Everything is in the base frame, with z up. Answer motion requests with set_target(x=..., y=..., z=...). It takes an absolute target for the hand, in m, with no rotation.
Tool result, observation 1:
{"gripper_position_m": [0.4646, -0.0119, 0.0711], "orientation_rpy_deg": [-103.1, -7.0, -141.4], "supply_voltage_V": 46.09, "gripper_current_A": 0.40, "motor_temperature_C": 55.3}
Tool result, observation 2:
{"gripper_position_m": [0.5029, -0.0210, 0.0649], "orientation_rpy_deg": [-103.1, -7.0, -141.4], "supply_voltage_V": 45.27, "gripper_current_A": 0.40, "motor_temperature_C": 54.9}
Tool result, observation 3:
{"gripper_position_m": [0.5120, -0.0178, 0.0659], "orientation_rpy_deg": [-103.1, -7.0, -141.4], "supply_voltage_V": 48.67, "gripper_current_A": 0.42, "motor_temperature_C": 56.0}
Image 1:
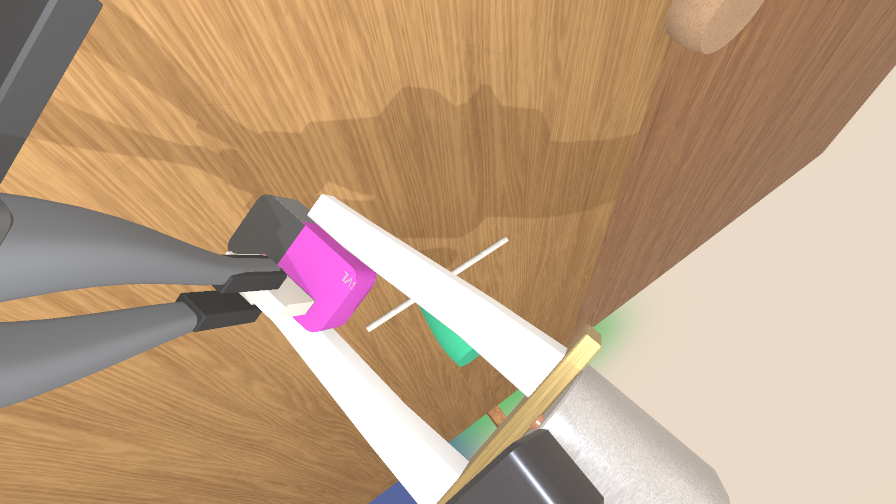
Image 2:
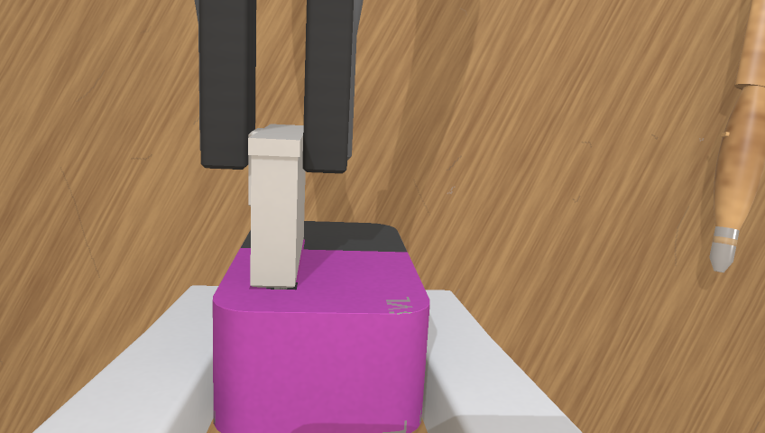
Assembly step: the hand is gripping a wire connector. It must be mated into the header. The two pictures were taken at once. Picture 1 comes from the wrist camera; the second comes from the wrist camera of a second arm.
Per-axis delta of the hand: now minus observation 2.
[0.0091, 0.0032, 0.0010]
